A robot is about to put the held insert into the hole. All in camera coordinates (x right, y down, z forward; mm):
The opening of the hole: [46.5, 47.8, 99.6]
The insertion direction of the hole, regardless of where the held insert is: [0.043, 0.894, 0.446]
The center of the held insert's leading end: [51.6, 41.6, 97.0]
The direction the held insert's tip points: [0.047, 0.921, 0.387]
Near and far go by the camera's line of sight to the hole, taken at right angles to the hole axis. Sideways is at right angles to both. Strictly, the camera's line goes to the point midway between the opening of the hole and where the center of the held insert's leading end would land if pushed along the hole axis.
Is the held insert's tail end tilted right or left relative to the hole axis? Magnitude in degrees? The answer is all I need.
left, 2 degrees

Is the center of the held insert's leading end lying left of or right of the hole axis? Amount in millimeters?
right, 4.2 mm

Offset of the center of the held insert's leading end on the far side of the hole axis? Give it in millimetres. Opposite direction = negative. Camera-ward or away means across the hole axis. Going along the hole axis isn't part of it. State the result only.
3.4

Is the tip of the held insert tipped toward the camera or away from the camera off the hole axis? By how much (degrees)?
toward, 3 degrees
